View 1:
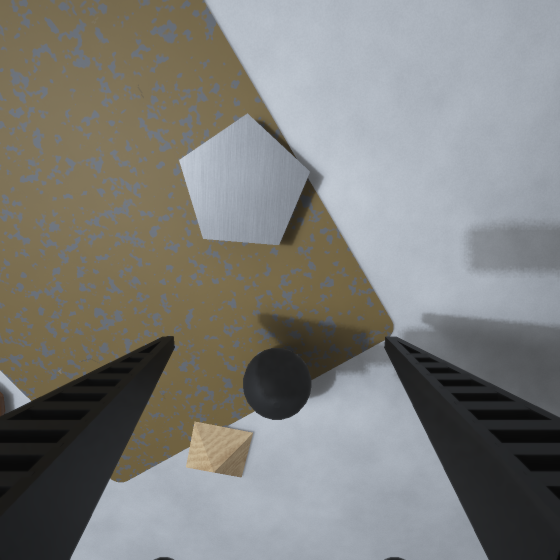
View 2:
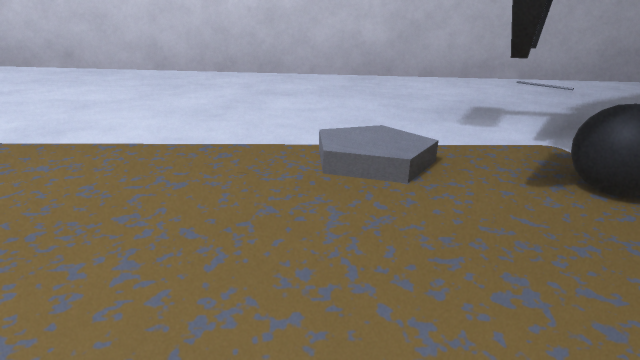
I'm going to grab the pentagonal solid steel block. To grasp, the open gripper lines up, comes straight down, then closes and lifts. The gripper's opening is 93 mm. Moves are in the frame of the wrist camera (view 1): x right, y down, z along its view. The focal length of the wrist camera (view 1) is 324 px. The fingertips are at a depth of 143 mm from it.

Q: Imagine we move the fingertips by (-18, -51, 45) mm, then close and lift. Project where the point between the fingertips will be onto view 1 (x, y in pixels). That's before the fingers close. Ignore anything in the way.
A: (247, 238)

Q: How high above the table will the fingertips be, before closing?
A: 2 mm

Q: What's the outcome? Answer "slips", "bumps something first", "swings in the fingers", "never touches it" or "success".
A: success

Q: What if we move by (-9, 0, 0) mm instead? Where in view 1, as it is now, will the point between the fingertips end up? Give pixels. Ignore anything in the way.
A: (260, 341)

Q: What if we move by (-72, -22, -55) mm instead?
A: (14, 299)

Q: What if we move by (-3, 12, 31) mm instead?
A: (274, 352)
